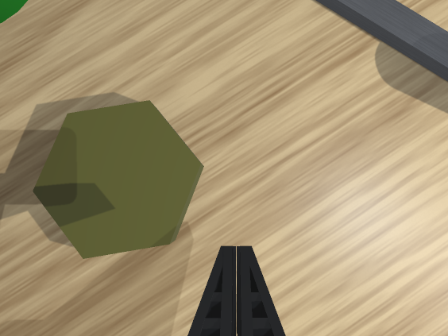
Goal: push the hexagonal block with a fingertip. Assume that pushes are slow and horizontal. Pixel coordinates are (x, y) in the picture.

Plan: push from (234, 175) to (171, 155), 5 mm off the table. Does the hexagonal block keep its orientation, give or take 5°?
No
